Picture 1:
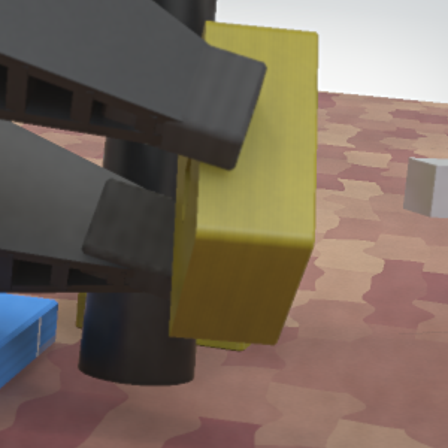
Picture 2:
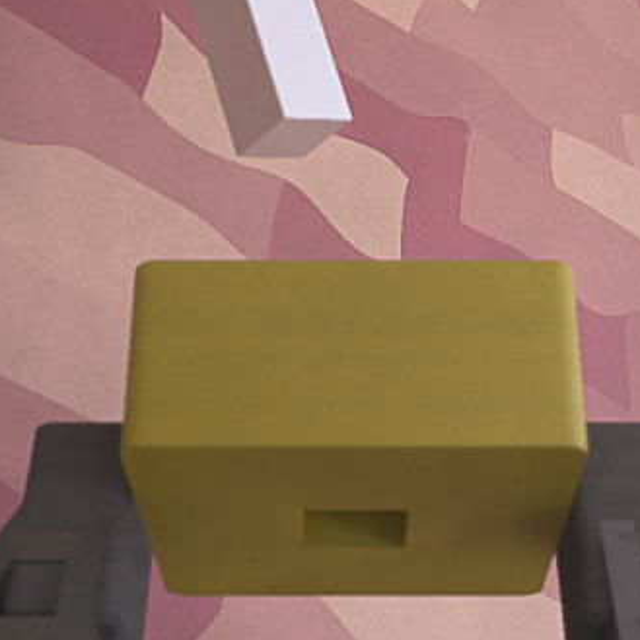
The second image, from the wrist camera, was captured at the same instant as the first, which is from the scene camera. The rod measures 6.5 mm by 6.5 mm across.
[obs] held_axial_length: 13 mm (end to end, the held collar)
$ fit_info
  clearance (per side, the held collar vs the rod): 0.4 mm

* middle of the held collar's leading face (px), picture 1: (296, 193)
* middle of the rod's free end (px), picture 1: (419, 187)
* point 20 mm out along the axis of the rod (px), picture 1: (279, 183)
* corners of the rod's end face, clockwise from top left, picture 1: (408, 157), (436, 165), (430, 217), (402, 208)
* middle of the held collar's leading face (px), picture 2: (354, 357)
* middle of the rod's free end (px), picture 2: (294, 138)
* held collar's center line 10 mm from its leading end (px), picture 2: (354, 484)
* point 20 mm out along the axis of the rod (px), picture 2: (373, 385)
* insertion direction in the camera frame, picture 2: [-0.29, -0.93, 0.24]
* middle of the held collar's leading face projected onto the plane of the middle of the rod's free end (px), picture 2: (286, 145)
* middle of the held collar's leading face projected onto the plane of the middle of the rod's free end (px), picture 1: (418, 196)
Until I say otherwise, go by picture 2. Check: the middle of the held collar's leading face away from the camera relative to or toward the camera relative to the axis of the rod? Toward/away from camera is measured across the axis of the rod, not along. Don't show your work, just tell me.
away
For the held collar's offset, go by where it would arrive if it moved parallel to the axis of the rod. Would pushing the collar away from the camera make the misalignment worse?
Yes
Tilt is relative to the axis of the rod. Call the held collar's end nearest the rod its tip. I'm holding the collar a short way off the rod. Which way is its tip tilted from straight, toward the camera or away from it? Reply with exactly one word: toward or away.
away
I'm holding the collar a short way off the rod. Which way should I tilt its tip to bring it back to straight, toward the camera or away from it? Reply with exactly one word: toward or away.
toward
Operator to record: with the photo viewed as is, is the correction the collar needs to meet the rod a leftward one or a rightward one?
Rightward
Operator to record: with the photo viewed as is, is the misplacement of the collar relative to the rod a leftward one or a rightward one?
Leftward
